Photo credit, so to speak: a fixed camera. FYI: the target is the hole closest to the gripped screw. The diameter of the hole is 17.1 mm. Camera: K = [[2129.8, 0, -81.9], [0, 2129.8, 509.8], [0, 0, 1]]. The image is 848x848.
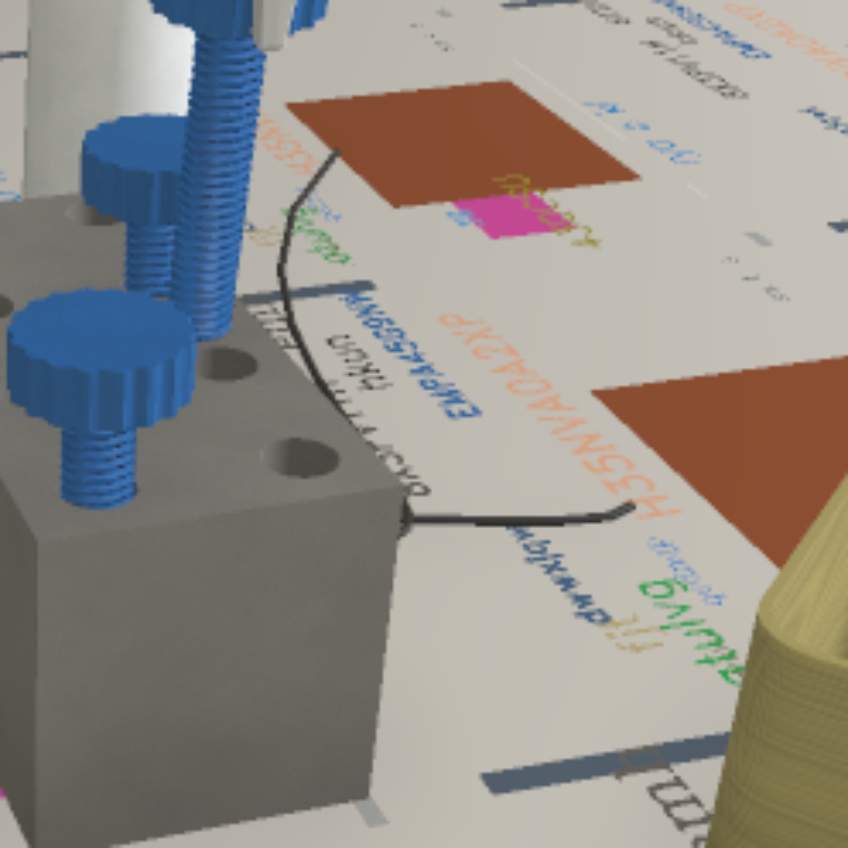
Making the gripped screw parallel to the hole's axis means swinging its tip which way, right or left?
right

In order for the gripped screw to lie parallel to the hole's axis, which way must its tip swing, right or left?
right

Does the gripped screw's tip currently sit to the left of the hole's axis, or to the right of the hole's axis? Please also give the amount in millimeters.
6.1 mm left

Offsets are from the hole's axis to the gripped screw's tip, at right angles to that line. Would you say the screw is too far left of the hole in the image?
Yes

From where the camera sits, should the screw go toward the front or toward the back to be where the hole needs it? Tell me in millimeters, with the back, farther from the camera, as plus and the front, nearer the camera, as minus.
-6.7 mm

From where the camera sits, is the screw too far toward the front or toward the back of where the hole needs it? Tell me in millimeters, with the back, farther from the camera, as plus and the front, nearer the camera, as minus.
+6.7 mm

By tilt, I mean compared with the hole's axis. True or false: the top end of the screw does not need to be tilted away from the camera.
False

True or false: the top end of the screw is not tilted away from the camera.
True
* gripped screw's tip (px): [197, 325]
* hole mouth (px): [221, 363]
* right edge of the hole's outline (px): [258, 365]
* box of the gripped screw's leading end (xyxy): [166, 308, 228, 341]
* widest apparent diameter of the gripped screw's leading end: 62 px
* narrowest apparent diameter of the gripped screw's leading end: 32 px
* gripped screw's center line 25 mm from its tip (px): [208, 231]
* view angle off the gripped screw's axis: 59°
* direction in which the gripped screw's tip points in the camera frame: [-0.02, 0.80, 0.60]
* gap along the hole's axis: 6.5 mm
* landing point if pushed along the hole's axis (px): [196, 349]
